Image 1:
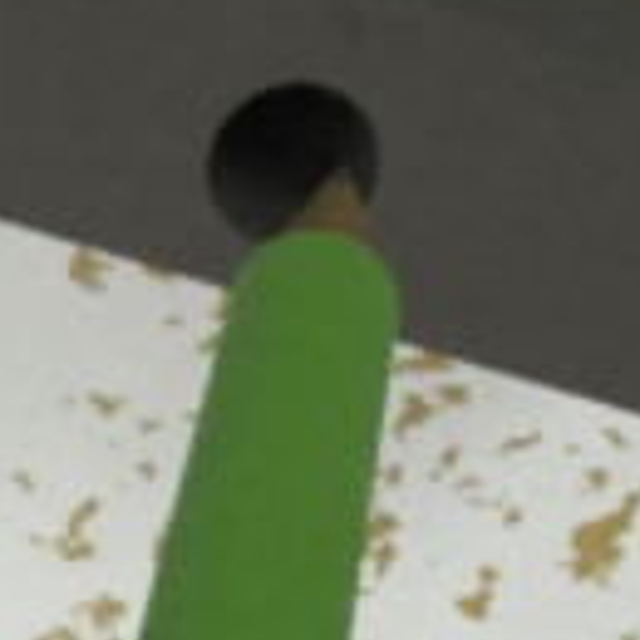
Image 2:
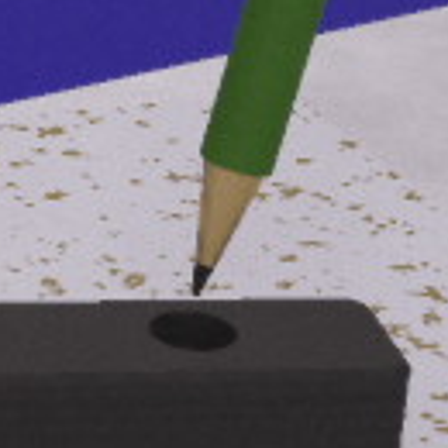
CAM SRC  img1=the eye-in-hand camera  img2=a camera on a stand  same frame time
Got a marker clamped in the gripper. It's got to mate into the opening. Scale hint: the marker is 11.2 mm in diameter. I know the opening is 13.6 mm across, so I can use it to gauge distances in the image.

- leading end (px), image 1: (343, 171)
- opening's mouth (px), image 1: (293, 167)
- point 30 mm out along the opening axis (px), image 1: (342, 368)
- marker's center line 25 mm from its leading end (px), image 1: (308, 337)
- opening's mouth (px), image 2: (192, 330)
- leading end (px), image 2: (195, 295)
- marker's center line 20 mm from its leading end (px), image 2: (233, 171)
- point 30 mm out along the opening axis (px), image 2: (211, 148)
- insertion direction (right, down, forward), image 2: [-0.04, 0.94, 0.35]
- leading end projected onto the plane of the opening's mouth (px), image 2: (190, 343)
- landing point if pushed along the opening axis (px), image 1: (330, 124)
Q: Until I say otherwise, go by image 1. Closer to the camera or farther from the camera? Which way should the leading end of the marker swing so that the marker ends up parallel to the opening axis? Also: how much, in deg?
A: 5° closer
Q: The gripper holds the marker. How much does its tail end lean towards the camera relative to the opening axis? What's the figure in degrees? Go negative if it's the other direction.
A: +5
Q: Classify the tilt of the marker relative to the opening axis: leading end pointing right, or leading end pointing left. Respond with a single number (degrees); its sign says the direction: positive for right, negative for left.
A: +12
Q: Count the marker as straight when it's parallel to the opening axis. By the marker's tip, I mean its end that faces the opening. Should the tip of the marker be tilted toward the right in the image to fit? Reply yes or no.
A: no
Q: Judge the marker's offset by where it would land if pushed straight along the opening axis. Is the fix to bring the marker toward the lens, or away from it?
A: Away from the lens, 2.5 mm.
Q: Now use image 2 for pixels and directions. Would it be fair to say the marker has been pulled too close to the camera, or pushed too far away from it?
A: pulled
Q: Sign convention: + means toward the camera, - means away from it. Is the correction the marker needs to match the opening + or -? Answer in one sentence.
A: The correction is -.
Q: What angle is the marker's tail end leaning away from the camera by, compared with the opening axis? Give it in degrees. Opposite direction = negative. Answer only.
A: +7
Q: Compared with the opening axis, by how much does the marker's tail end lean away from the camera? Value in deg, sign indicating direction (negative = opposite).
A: +7
